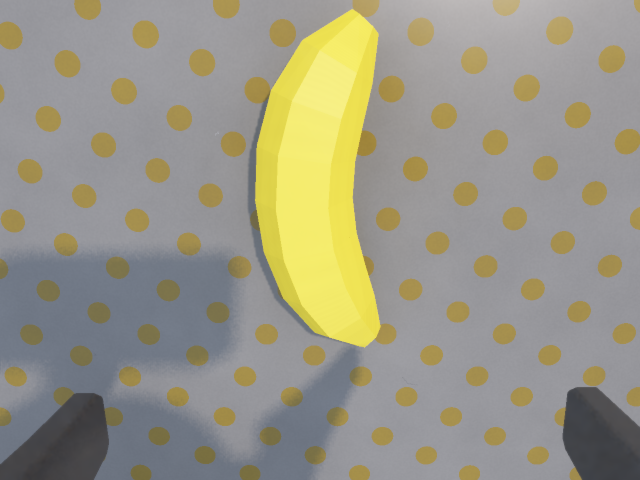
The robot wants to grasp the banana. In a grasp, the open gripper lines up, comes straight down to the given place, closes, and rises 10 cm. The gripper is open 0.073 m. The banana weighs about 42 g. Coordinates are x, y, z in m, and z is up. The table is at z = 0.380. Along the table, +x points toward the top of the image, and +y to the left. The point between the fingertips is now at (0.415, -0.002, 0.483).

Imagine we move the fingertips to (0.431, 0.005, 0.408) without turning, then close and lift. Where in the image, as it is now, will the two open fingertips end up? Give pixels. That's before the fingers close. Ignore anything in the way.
(172, 210) and (437, 205)

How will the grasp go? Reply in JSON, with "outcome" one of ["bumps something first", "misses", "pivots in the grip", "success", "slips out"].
{"outcome": "misses"}
